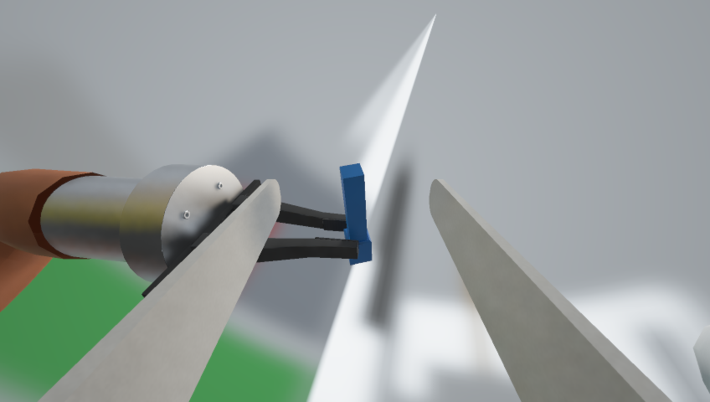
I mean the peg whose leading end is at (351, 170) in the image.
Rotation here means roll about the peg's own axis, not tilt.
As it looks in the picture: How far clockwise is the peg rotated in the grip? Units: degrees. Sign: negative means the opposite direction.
-20
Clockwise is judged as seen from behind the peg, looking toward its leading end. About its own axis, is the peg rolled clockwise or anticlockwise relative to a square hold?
clockwise
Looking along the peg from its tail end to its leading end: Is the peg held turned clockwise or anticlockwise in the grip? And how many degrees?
clockwise, 20°
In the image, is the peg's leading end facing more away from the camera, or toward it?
toward
